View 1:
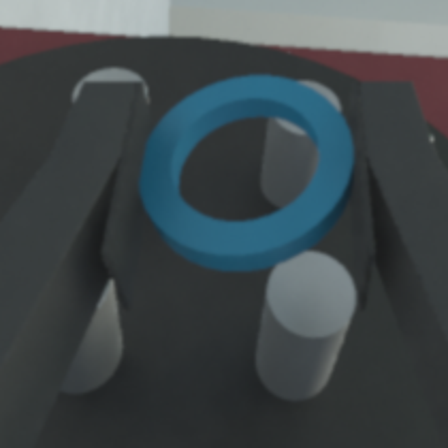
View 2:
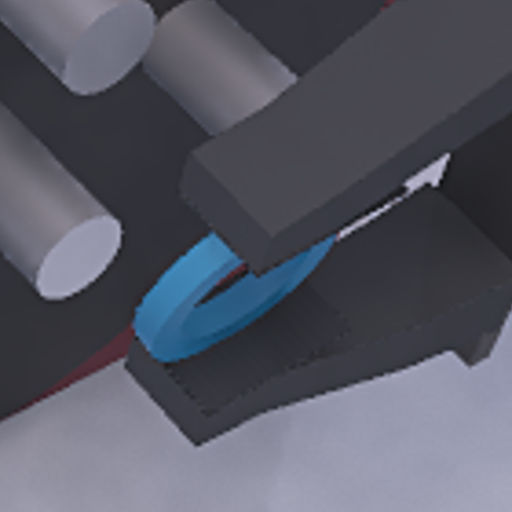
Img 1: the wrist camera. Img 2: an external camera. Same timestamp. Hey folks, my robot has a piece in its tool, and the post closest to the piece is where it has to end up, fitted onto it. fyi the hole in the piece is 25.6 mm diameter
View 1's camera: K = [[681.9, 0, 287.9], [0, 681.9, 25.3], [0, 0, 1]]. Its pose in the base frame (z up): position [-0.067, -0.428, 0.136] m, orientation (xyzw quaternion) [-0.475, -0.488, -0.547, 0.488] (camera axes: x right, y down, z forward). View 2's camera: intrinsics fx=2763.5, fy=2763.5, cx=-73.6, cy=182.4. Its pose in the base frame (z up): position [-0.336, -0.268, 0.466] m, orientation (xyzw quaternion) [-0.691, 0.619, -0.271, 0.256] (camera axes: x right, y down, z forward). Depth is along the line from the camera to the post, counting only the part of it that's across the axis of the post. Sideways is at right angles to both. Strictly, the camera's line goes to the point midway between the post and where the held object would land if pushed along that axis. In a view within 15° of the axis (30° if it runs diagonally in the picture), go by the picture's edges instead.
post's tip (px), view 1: (311, 292)
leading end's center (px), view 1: (249, 173)
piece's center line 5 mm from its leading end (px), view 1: (245, 156)
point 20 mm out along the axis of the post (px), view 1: (324, 244)
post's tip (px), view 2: (110, 48)
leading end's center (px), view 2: (226, 262)
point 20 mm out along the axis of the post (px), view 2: (186, 122)
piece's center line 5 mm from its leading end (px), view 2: (245, 286)
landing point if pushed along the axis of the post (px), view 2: (85, 122)
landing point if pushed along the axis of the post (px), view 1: (238, 275)
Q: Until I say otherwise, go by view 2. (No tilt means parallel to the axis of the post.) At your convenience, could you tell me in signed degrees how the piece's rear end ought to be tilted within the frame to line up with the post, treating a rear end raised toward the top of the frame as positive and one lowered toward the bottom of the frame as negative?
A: +7°
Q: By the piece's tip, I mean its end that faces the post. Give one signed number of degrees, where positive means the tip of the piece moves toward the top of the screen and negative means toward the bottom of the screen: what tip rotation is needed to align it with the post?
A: -7
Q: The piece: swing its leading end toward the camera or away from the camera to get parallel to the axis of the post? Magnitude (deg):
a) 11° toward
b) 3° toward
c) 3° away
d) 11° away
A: d
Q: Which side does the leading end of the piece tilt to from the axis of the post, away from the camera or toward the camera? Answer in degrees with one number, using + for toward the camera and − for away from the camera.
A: +11
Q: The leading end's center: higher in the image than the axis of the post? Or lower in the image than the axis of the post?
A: lower
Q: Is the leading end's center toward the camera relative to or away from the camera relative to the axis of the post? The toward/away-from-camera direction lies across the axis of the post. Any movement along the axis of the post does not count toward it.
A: away
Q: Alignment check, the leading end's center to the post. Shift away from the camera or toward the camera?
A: toward
